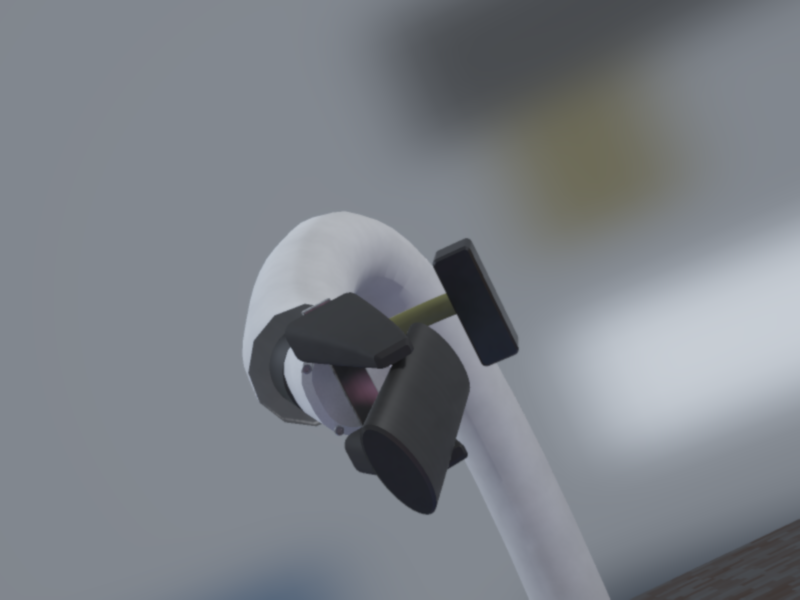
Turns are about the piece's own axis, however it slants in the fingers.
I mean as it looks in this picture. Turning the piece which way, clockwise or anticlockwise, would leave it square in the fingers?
clockwise
